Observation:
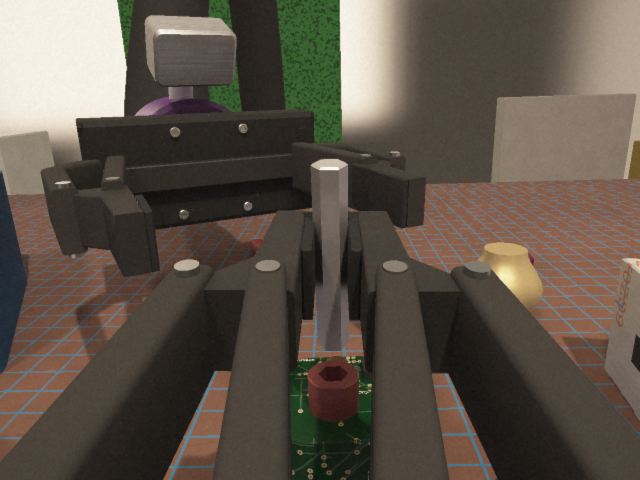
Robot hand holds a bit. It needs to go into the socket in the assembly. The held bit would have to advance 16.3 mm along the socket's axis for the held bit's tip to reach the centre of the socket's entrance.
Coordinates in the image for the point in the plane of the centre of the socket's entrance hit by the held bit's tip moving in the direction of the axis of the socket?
(334, 394)
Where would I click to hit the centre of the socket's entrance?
(333, 373)
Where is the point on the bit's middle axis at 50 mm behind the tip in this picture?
(329, 170)
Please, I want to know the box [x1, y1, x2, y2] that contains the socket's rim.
[319, 366, 347, 381]
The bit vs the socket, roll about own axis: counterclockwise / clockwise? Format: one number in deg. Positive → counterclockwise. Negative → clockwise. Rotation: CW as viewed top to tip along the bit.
-2.4
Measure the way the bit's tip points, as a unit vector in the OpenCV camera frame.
[0.03, 0.90, 0.43]
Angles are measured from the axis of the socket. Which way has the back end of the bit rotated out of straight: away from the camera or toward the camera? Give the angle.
Toward the camera, 8.3°
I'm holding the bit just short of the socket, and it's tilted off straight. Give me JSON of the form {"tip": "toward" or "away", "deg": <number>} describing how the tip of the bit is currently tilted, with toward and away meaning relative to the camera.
{"tip": "away", "deg": 8.3}
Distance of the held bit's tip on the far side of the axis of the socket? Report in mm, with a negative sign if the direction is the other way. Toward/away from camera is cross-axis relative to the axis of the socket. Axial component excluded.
-10.5
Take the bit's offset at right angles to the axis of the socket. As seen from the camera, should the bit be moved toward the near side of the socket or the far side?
far
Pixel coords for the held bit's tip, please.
(333, 343)
